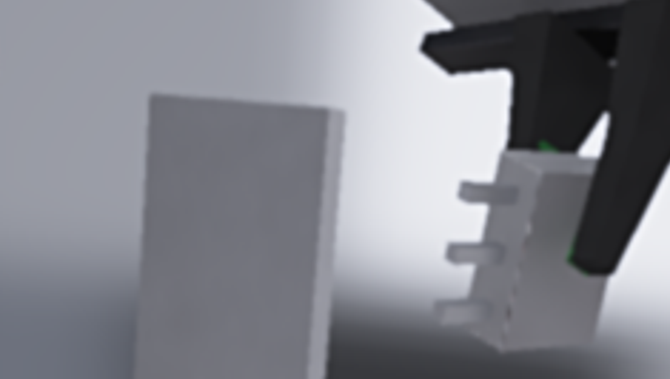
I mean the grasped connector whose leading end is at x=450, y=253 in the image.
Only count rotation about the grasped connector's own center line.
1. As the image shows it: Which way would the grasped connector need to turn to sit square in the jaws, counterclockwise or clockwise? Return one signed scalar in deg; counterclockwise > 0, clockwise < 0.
+19

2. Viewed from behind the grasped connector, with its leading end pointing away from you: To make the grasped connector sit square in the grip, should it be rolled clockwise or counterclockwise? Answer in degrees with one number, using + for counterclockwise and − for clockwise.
-19
